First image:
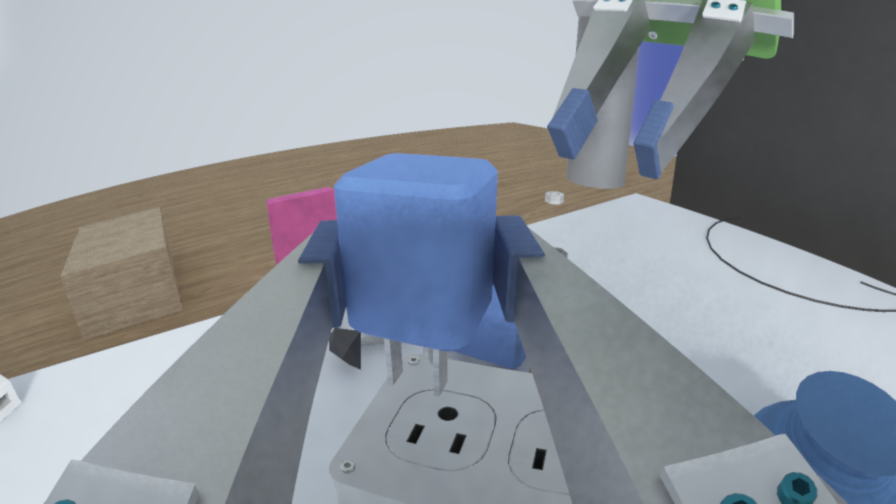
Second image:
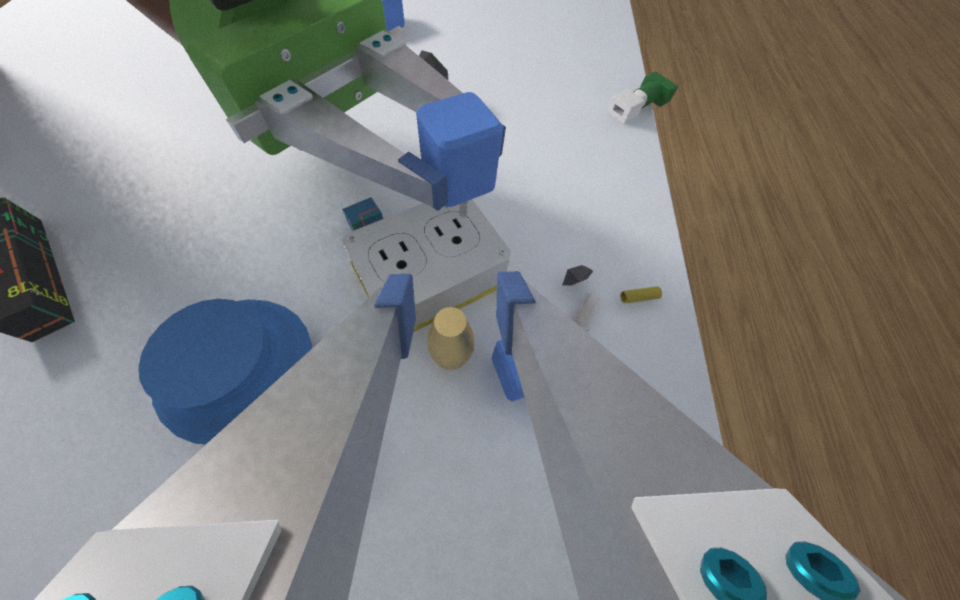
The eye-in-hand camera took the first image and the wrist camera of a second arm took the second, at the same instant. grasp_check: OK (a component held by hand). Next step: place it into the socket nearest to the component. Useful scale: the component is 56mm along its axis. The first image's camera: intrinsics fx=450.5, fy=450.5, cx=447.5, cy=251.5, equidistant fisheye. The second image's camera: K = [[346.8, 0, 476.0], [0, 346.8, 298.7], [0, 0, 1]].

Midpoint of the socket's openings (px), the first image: (442,426)
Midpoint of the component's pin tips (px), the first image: (424,372)
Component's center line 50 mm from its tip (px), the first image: (420,192)
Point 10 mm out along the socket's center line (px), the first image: (441,402)
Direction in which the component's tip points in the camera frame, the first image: [0.00, 0.91, 0.40]
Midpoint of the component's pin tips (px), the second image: (458,207)
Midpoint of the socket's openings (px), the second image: (452,233)
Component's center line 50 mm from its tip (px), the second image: (459,127)
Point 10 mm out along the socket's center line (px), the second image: (451,222)
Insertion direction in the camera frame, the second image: [-0.05, 0.45, 0.89]
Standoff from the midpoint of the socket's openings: 20 mm
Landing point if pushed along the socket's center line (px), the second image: (458,229)
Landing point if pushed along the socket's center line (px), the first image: (426,424)

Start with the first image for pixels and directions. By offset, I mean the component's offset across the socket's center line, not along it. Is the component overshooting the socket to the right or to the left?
left

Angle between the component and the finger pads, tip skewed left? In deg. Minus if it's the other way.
0.1

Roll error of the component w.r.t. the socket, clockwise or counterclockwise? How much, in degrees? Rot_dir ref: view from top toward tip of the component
Clockwise, 1.5°

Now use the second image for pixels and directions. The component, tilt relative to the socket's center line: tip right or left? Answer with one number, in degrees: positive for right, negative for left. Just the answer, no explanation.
0.0
